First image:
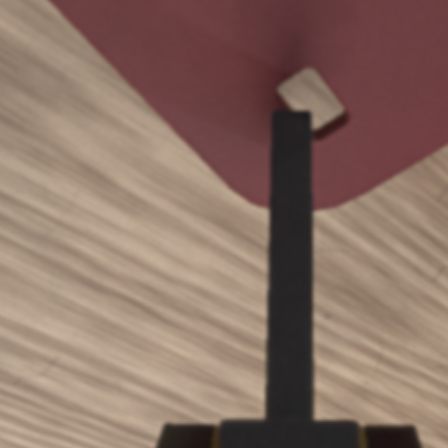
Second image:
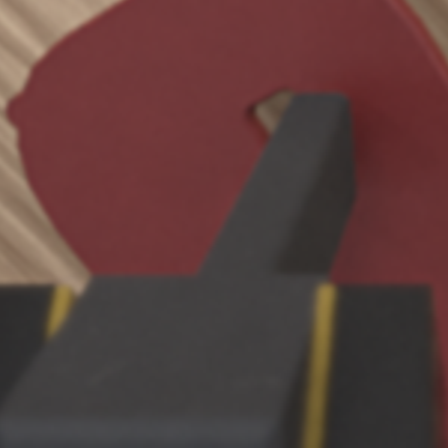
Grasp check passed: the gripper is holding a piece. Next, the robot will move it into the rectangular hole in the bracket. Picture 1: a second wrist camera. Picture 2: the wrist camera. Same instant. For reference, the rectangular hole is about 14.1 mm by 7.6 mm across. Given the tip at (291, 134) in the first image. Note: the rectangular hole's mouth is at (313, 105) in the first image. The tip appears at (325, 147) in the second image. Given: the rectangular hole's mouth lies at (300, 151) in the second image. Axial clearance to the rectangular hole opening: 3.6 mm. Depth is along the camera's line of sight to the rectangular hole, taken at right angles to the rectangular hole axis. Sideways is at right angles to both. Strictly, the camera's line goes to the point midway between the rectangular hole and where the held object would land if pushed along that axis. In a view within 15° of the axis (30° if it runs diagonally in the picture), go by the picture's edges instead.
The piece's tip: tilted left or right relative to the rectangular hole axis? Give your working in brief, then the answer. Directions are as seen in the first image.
Tip at (291, 134)
50 mm back along its center line: (289, 382)
If it were straight, that would be at (364, 352)
The difference has a component of 81.7 px left
At about 6.79 px/mm, that's 81.7 / 6.79 = 12.0 mm
Its back end leans asin(12.0 / 50) = 14° that way, so its tip points right
Final answer: right
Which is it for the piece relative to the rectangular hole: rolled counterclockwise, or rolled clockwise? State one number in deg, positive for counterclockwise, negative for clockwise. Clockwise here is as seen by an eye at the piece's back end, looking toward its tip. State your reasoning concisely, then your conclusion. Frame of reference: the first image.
Across its tip, its midline runs from (276, 133) to (306, 134)
Matched to the rectangular hole, that would run from (278, 139) to (304, 128)
So it's rolled about 31° clockwise
Final answer: -31
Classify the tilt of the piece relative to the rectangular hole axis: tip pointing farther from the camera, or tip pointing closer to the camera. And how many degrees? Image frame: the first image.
3 degrees closer
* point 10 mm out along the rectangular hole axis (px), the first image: (326, 142)
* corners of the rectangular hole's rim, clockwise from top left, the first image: (274, 91), (312, 67), (351, 119), (315, 141)
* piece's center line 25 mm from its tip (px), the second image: (292, 222)
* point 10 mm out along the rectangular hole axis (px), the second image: (269, 187)
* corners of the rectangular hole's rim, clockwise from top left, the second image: (242, 114), (290, 88), (357, 186), (309, 210)
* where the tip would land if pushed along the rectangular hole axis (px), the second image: (335, 134)
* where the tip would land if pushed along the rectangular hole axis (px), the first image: (287, 121)
